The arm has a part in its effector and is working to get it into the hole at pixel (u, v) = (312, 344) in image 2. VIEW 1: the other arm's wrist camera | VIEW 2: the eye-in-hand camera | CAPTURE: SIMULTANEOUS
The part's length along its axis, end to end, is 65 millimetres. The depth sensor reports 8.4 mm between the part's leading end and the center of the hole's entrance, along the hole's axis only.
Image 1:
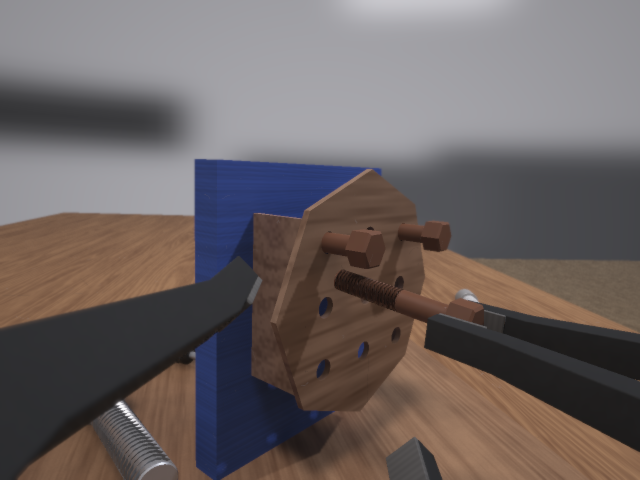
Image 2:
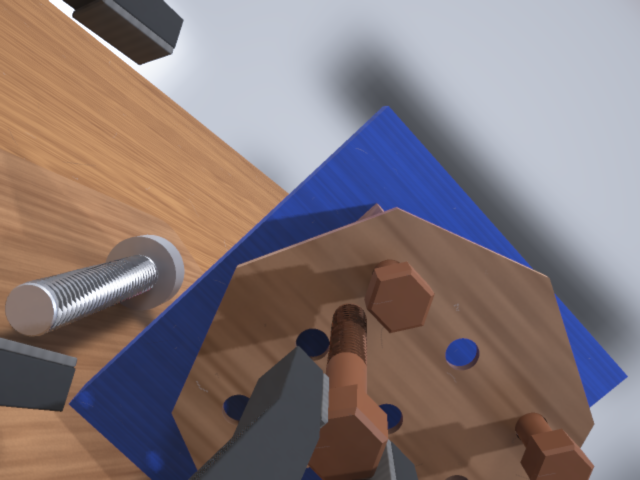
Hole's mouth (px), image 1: [325, 307]
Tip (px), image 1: [340, 279]
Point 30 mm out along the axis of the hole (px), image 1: [379, 322]
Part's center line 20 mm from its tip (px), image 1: [376, 292]
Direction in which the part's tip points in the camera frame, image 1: [-0.75, -0.22, 0.62]
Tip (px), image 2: [349, 318]
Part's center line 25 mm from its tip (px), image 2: [347, 357]
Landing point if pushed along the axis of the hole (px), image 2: [348, 309]
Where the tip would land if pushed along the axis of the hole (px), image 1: [326, 276]
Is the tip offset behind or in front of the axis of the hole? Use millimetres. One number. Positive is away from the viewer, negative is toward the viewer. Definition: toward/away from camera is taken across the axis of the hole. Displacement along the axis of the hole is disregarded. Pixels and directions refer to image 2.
-10.3
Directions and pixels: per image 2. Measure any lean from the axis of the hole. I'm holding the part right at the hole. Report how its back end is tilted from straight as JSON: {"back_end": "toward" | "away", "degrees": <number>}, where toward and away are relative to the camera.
{"back_end": "away", "degrees": 4}
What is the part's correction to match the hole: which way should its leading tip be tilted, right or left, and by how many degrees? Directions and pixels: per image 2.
Left, 5 degrees
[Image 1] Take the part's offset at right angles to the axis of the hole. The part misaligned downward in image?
No
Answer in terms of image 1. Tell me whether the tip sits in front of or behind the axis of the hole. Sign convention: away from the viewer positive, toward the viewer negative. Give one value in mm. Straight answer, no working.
-5.8
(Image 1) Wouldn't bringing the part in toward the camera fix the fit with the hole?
No
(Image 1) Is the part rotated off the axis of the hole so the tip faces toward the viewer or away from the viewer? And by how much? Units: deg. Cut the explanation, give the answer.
2° toward
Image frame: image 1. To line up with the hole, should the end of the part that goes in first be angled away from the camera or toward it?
away
